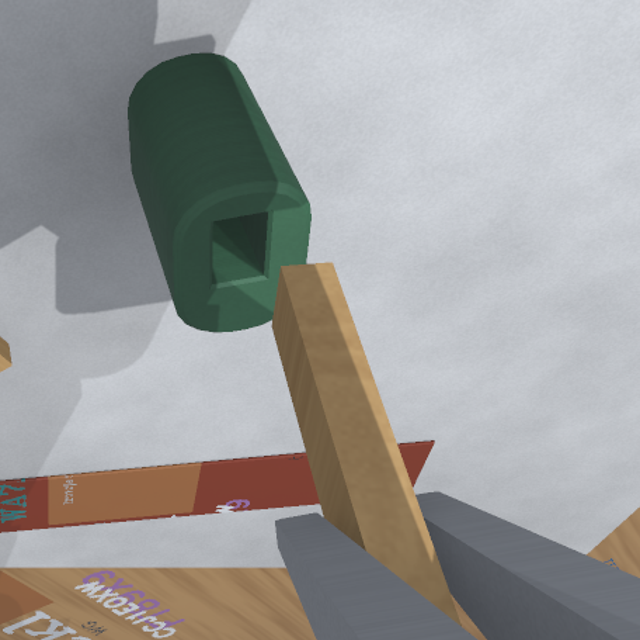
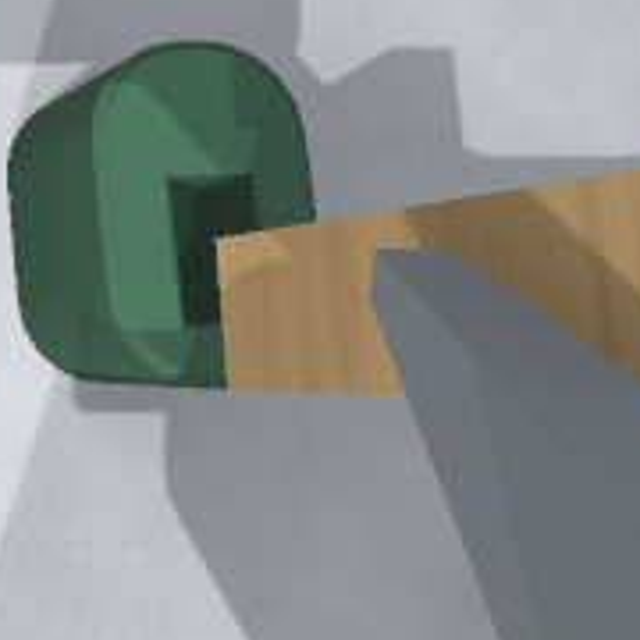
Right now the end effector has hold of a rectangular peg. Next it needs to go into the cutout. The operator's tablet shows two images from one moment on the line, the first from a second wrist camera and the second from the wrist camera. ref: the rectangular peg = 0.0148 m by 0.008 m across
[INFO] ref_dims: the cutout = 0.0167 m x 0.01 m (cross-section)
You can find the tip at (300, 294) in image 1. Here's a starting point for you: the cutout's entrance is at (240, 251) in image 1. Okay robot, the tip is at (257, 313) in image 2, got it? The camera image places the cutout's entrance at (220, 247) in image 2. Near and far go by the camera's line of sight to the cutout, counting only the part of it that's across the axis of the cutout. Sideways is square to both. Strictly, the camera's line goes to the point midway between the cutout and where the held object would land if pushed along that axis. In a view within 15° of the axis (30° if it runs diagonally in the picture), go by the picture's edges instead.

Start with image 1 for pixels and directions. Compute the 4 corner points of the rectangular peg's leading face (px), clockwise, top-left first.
(280, 264), (332, 260), (319, 321), (271, 325)
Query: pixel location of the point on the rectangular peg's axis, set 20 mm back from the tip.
(329, 387)
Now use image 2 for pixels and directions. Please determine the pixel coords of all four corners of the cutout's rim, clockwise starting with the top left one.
(169, 175), (254, 172), (273, 321), (186, 325)
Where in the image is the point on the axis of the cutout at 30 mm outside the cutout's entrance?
(329, 228)
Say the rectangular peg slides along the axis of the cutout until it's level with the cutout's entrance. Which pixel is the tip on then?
(192, 317)
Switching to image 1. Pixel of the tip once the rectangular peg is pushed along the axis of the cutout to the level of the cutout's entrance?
(265, 217)
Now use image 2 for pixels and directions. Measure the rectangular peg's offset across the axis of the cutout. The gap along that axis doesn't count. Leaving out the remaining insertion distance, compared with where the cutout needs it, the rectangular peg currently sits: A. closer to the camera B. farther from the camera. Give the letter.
A
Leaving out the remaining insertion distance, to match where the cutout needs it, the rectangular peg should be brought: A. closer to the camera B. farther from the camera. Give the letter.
B
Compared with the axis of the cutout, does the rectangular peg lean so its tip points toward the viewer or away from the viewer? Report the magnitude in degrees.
Toward, 5.5 deg
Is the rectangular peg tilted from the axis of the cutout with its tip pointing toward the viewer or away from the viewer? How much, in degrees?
Toward, 5.5 deg
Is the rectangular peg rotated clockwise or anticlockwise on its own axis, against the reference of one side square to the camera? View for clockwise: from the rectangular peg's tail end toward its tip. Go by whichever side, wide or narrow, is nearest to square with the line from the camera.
Clockwise
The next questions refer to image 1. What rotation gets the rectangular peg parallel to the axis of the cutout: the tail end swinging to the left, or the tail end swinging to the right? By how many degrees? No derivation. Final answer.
Right, 5.3 deg
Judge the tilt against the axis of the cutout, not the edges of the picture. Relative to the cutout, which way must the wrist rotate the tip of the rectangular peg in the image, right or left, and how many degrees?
Left, 5.3 degrees
